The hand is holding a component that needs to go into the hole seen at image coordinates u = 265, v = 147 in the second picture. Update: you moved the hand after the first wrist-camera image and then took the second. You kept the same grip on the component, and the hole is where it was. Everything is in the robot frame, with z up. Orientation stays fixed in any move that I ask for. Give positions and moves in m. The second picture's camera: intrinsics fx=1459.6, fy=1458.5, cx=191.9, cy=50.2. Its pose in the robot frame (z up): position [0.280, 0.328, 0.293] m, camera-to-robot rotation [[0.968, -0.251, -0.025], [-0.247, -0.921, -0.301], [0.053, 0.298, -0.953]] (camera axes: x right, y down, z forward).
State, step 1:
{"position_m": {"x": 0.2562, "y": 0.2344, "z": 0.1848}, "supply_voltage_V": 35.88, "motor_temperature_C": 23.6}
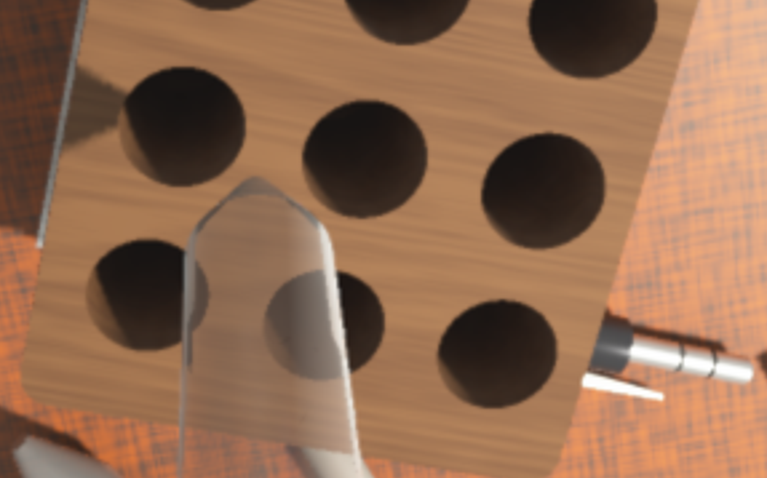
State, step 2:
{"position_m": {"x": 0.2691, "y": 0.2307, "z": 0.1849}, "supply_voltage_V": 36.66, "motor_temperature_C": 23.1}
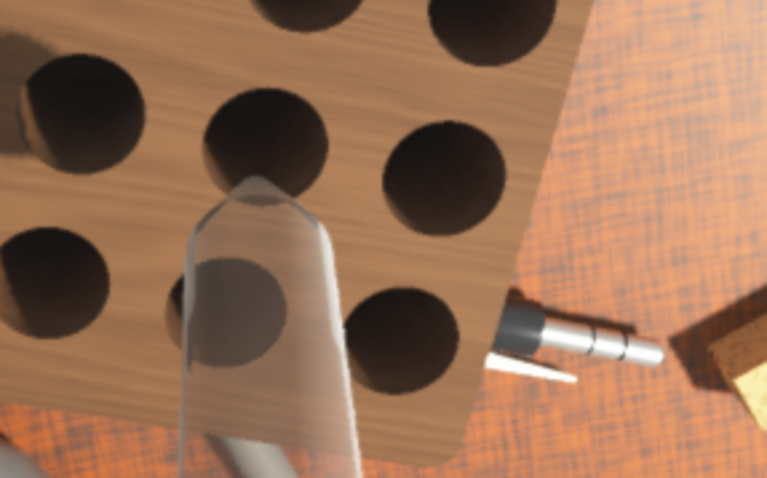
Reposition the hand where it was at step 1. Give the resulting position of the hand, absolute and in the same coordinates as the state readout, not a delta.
{"x": 0.2562, "y": 0.2344, "z": 0.1848}

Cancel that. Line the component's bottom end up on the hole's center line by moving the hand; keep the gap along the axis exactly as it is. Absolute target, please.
{"x": 0.2723, "y": 0.2278, "z": 0.1849}

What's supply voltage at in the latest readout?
36.66 V
